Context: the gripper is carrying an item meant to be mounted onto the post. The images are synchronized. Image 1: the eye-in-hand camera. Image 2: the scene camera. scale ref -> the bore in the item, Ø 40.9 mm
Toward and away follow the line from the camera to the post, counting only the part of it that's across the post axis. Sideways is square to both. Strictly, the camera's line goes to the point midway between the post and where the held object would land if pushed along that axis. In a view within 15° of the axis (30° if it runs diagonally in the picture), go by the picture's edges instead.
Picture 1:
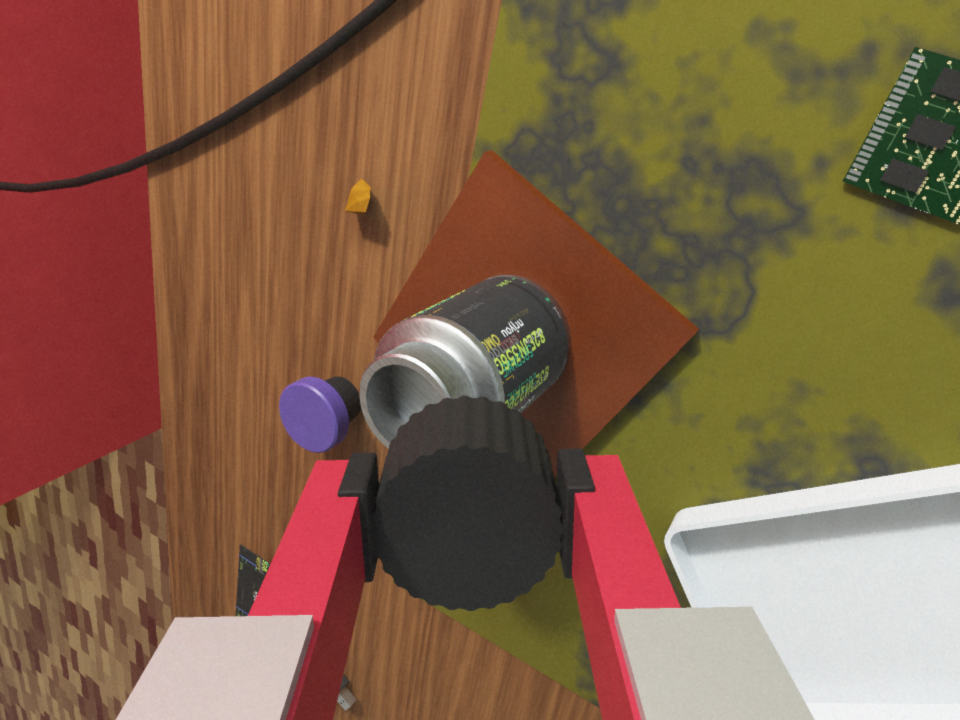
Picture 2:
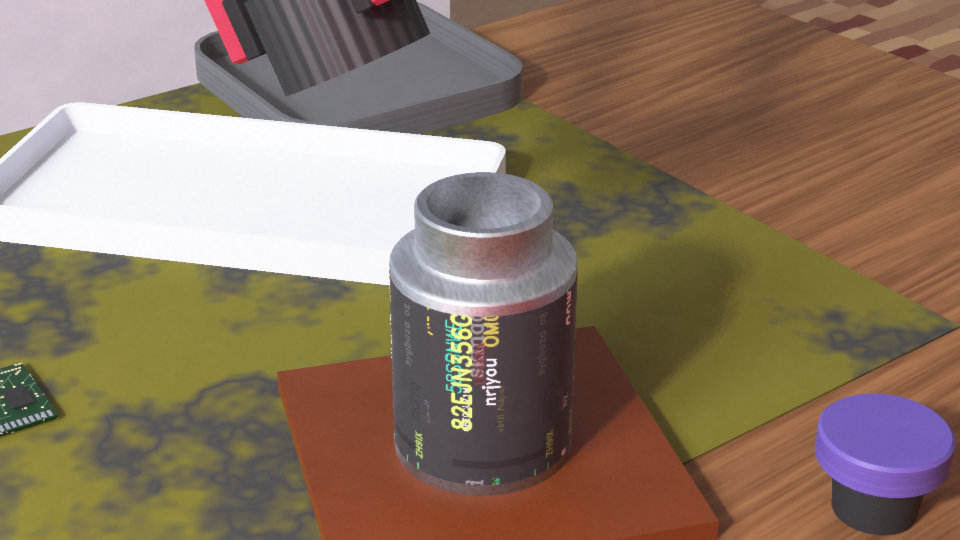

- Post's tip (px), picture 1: (404, 409)
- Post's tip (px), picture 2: (483, 201)
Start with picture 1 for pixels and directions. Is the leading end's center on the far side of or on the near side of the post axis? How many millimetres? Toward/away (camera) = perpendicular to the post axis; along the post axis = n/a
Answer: 35 mm to the near side
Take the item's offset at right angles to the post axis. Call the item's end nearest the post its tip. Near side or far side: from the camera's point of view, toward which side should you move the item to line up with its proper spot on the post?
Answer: Far side
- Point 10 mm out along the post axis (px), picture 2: (483, 170)
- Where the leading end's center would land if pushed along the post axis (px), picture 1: (518, 424)
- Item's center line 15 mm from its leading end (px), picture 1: (467, 501)
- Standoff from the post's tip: 32 mm
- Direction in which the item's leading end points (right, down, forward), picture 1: [-0.01, -0.35, 0.94]
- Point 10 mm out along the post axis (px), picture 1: (387, 421)
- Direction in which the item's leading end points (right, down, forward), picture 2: [0.39, 0.90, 0.18]
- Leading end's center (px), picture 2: (358, 64)
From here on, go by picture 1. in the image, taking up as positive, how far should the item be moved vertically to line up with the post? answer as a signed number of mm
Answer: +27 mm
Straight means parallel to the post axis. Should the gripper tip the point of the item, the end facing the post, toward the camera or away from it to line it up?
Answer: Toward the camera
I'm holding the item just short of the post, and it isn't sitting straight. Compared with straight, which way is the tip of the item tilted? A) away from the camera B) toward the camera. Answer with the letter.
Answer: A
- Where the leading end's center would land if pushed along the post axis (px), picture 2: (362, 164)
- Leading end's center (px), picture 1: (468, 471)
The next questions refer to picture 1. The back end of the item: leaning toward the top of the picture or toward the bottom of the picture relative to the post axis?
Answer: Down
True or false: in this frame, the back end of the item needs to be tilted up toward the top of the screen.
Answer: True
